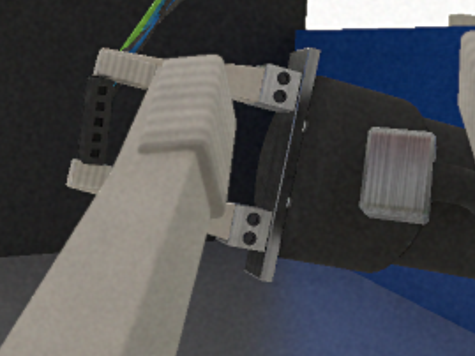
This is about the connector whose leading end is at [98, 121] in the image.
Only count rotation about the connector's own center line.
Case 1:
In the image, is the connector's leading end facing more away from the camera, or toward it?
Toward

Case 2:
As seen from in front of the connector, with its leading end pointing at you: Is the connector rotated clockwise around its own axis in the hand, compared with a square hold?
No
